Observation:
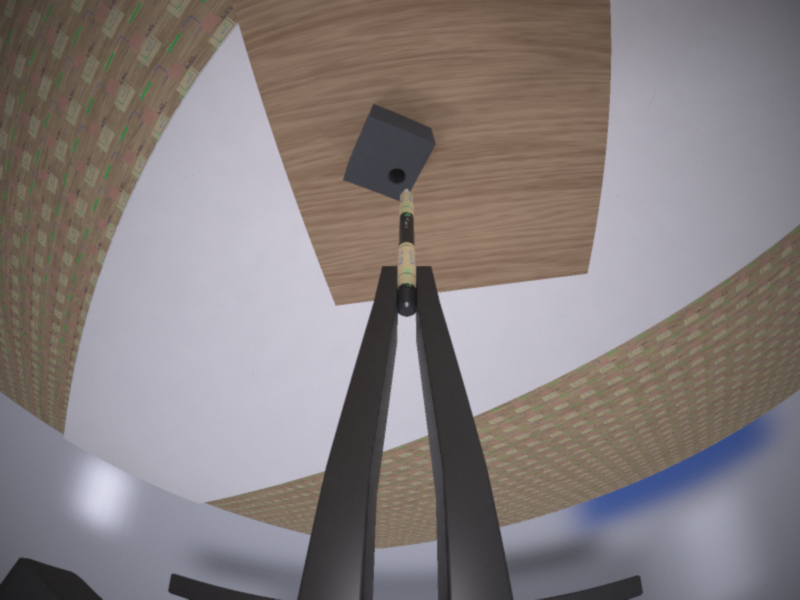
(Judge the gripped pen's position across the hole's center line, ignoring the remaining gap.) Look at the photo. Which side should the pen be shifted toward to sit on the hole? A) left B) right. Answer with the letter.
A
